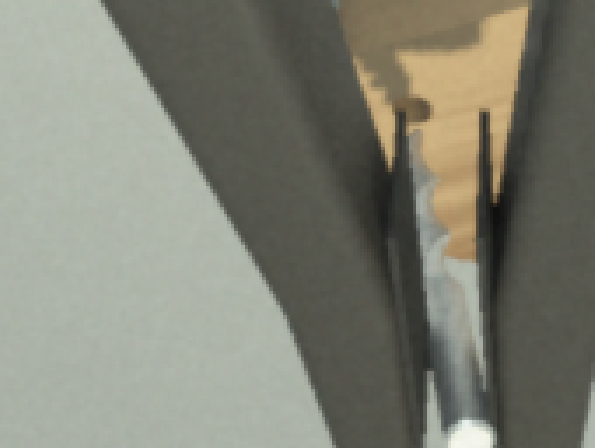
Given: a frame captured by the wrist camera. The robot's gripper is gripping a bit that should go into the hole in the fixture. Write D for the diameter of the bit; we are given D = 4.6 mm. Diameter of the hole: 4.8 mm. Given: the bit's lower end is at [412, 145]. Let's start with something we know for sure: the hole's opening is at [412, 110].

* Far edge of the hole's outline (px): [411, 124]
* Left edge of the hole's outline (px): [392, 108]
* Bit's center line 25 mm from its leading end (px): [435, 263]
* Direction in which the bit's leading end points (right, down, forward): [-0.17, -0.62, 0.77]
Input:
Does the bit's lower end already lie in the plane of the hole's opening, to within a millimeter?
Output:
No
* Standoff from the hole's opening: 9 mm
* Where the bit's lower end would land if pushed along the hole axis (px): [416, 87]
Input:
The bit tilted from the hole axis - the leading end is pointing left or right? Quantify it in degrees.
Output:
Left, 7.2°
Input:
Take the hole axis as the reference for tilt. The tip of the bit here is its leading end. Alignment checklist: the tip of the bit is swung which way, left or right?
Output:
left
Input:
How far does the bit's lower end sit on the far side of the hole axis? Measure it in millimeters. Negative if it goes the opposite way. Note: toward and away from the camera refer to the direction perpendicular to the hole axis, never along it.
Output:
-4
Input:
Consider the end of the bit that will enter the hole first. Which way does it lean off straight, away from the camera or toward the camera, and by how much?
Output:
Away from the camera, 19.4°
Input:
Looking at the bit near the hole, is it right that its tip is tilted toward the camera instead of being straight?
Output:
No
